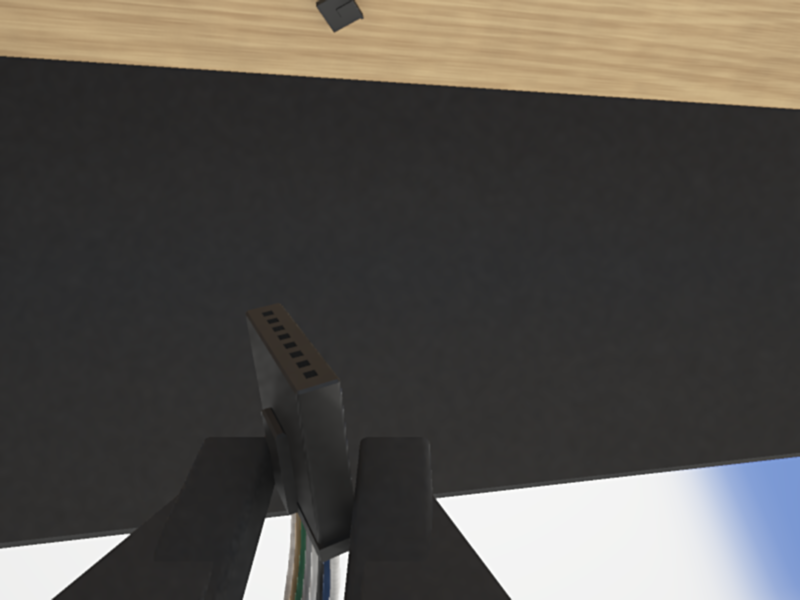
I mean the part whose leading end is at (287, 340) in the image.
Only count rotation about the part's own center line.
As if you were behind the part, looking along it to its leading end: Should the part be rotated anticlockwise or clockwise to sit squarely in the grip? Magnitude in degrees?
anticlockwise, 27°
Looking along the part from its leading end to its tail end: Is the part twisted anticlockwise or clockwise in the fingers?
anticlockwise
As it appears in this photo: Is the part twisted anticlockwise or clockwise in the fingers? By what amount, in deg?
anticlockwise, 27°
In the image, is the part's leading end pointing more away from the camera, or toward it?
toward
